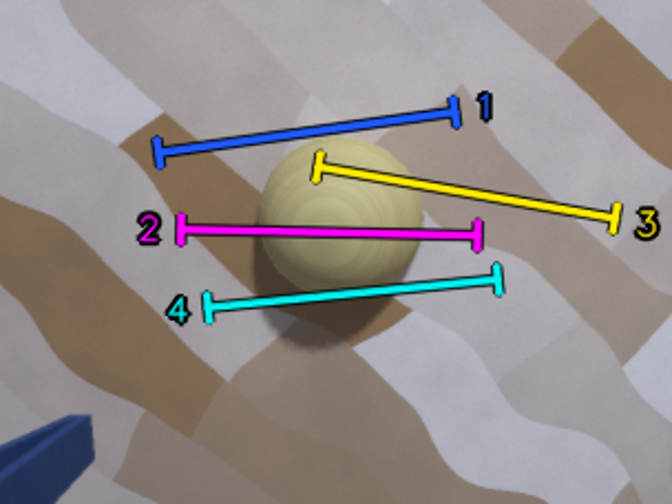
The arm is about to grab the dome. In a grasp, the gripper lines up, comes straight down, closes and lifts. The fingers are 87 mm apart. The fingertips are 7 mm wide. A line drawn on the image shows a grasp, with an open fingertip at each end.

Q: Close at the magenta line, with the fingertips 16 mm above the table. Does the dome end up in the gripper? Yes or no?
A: No
